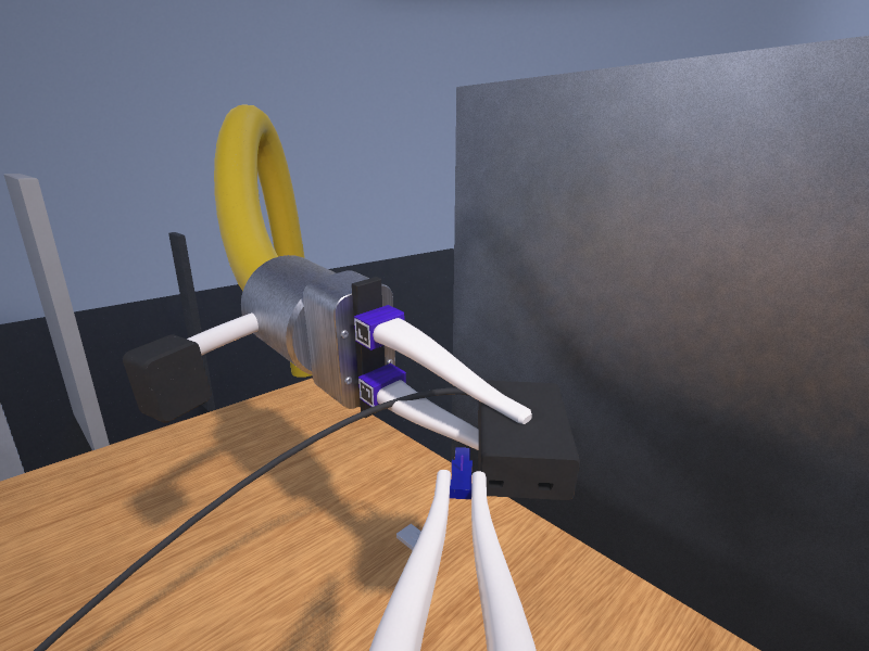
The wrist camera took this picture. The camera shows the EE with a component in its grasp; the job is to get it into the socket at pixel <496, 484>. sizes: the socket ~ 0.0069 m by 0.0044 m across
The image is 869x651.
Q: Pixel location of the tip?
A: x=462, y=451
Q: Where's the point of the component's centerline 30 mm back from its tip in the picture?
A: x=460, y=491
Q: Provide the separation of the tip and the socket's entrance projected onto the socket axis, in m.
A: 0.0017 m
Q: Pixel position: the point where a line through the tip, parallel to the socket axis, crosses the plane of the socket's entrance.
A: x=462, y=448
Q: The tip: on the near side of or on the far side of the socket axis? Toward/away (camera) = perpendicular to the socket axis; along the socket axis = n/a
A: near side
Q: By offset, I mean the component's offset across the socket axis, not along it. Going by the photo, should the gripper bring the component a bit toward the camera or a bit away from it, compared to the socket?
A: A bit away from the camera, 20.3 mm.
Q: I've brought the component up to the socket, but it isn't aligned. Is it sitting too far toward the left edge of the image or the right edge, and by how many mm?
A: The left edge, 14.5 mm
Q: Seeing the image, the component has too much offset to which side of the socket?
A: The left
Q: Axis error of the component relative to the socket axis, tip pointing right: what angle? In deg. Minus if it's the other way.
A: 0
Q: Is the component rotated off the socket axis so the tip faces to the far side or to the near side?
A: far side
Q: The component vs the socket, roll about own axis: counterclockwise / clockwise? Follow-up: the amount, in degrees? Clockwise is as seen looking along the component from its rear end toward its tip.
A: 0°
